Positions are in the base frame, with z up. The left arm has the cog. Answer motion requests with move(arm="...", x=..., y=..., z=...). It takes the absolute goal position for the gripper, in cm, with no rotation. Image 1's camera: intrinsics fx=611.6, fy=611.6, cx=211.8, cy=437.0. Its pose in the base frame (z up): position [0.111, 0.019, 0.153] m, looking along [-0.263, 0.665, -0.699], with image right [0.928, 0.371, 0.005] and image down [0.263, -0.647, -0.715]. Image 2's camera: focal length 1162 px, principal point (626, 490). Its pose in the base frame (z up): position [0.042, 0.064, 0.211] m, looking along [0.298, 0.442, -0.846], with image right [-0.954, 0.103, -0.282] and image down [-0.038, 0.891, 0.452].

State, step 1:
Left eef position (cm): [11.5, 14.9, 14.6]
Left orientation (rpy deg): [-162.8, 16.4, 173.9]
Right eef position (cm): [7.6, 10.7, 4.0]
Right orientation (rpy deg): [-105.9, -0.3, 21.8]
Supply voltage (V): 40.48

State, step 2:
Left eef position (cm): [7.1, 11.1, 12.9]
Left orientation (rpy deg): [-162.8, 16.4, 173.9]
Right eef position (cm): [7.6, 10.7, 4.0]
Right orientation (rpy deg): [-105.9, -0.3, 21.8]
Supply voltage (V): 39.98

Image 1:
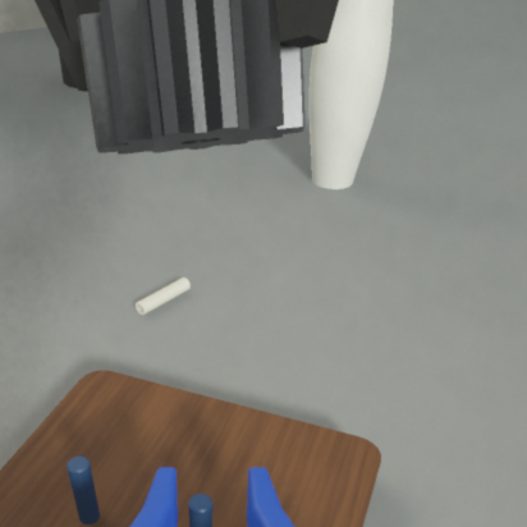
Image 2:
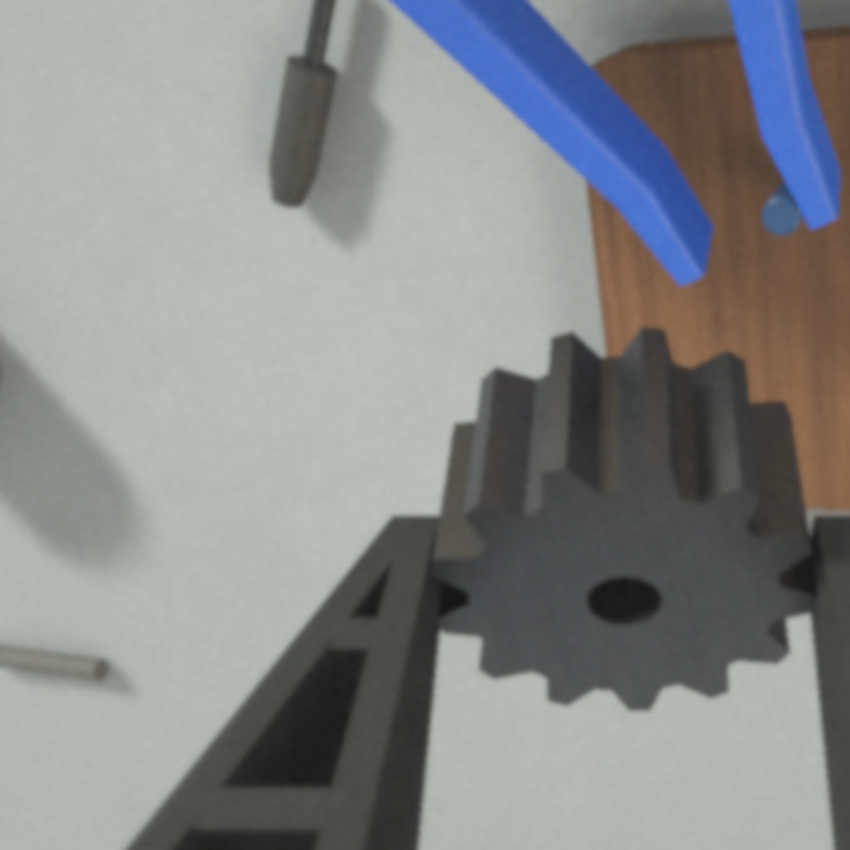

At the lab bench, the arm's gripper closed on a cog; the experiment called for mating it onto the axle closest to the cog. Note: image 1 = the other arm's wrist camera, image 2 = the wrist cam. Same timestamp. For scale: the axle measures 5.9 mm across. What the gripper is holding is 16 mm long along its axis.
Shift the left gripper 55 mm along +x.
move(arm="left", x=12.6, y=11.1, z=12.9)
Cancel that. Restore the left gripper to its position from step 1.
move(arm="left", x=11.5, y=14.9, z=14.6)
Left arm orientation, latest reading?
[-162.8, 16.4, 173.9]
